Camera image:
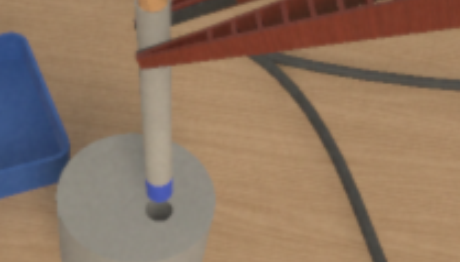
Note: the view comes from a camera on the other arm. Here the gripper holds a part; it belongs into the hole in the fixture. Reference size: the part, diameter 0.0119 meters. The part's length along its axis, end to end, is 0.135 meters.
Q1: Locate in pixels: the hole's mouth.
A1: (158, 209)
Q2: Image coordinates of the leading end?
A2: (159, 192)
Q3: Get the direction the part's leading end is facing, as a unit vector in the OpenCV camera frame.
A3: [0.10, 0.53, 0.84]
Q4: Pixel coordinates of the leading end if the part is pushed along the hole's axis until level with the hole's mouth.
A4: (158, 201)
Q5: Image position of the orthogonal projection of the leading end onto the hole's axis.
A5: (159, 201)
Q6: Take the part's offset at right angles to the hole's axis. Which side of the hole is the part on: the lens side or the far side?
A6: the far side
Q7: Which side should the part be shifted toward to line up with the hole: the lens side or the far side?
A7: the lens side
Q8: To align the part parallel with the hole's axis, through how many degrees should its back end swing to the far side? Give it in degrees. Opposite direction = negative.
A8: +1
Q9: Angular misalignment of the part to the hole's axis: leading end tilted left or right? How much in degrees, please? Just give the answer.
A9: 5° right
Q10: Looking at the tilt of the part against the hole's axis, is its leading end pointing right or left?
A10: Right
